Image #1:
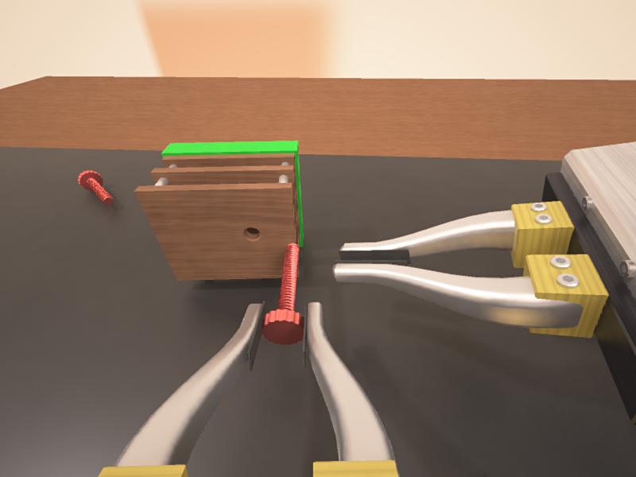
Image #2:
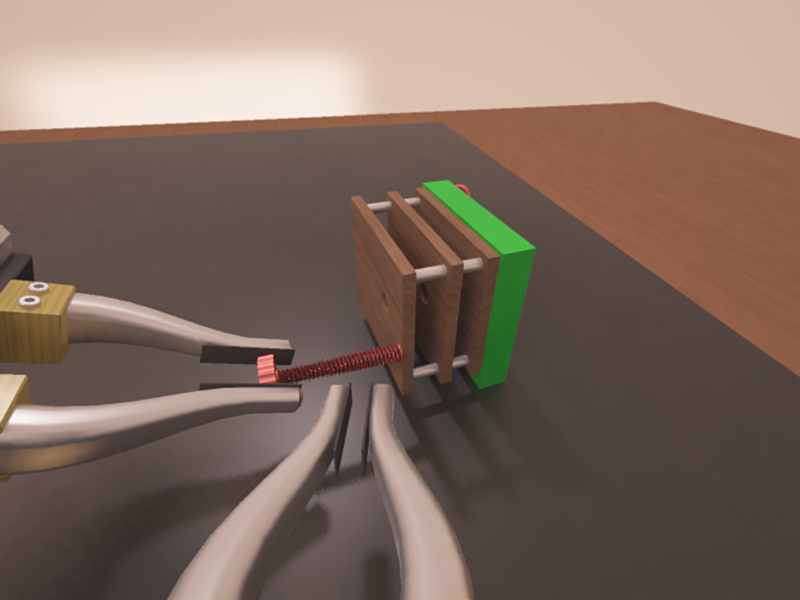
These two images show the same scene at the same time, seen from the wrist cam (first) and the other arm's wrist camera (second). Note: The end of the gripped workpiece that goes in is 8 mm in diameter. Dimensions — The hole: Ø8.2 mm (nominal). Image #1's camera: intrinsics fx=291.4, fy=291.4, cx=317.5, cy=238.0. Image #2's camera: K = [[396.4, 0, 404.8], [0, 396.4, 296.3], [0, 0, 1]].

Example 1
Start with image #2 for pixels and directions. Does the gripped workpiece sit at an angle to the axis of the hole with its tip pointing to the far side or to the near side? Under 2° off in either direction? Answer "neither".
neither
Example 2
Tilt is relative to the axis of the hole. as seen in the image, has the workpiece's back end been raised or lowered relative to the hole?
it's been raised.
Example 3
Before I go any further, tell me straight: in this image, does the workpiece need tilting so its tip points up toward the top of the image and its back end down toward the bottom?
Yes
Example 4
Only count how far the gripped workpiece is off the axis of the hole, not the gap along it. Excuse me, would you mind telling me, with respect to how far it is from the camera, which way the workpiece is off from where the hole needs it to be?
Too near the camera
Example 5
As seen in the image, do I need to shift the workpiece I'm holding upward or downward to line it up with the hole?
upward
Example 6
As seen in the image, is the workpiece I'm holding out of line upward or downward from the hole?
downward
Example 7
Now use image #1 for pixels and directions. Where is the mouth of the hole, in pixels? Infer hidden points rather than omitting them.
[251, 234]
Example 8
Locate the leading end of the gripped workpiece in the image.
[293, 248]
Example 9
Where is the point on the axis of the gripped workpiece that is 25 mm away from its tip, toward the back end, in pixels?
[289, 280]
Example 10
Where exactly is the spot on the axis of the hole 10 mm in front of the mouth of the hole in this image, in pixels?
[249, 246]
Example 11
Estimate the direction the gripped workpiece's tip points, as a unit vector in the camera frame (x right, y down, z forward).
[0.01, -0.64, 0.77]
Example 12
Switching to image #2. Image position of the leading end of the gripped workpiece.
[400, 352]
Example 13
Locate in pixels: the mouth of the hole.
[384, 302]
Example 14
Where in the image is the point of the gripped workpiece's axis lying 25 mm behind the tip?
[341, 364]
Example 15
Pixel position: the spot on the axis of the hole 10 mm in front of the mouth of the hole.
[362, 306]
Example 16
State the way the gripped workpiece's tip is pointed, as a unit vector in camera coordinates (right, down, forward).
[0.95, -0.17, 0.27]
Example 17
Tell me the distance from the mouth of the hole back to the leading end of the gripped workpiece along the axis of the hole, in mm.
0.3
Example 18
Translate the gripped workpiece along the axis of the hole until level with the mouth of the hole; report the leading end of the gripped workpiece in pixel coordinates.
[401, 351]
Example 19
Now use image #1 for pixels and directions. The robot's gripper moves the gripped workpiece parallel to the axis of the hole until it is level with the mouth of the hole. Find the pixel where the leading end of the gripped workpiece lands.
[293, 247]
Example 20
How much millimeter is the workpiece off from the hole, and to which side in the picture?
23.8 mm to the right
